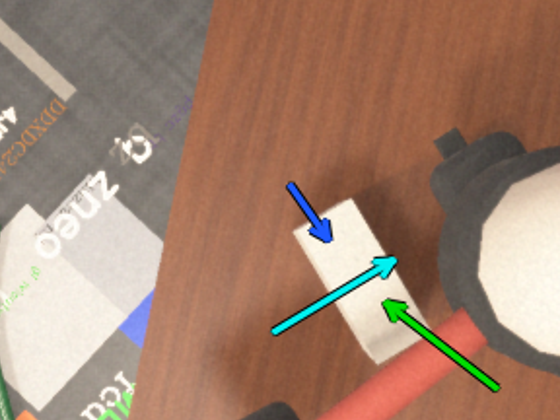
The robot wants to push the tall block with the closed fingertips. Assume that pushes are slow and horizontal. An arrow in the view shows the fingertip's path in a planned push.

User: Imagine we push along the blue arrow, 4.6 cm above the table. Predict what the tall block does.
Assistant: It slides along with almost no turn.
